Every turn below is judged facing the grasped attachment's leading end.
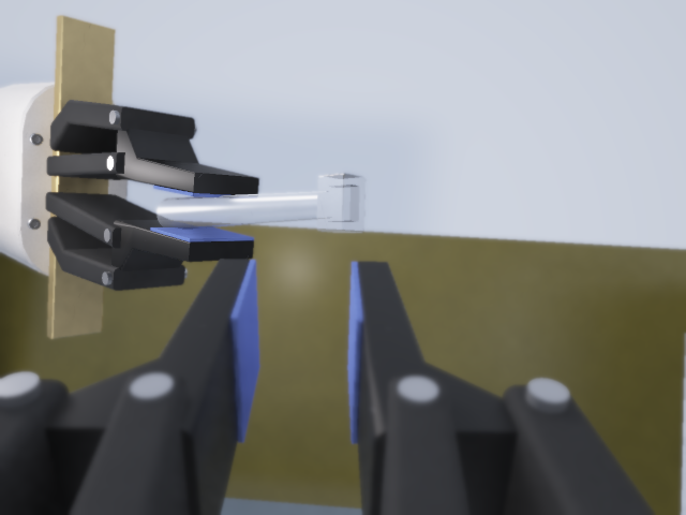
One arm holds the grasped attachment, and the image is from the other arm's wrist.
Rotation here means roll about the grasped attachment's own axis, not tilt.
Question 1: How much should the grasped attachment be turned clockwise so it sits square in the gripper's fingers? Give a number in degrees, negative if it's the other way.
-4
